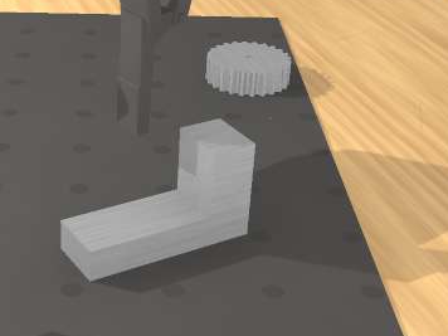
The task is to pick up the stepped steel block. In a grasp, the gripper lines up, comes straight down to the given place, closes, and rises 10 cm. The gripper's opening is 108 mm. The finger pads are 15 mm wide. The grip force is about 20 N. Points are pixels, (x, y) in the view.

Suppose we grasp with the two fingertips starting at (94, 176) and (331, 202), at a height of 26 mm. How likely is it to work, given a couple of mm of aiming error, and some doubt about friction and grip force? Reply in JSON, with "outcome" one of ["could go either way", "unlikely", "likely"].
{"outcome": "could go either way"}
